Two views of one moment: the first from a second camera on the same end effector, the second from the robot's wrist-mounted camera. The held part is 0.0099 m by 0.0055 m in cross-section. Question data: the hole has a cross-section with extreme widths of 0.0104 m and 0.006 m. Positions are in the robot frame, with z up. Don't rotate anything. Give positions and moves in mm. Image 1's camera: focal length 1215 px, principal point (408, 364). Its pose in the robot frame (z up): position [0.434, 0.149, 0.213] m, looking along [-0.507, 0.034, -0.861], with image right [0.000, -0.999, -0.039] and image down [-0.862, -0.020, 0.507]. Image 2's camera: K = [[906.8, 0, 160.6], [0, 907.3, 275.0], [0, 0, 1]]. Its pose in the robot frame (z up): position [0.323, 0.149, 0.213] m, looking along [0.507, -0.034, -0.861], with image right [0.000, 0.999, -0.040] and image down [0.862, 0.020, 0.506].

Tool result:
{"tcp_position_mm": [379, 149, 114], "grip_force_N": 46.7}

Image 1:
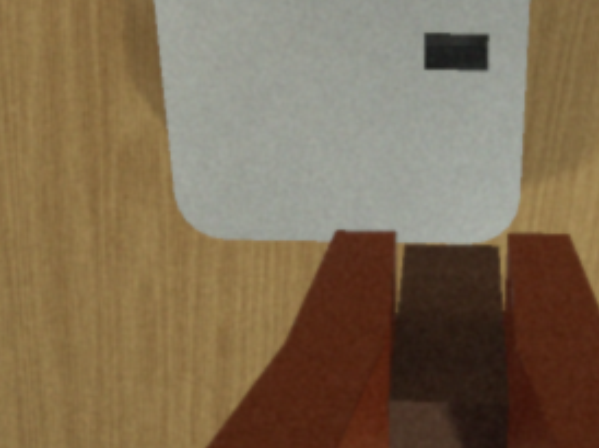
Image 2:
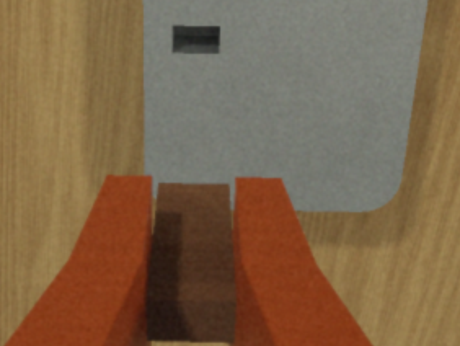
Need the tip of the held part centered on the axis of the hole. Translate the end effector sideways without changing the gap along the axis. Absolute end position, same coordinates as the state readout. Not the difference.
[379, 149, 114]
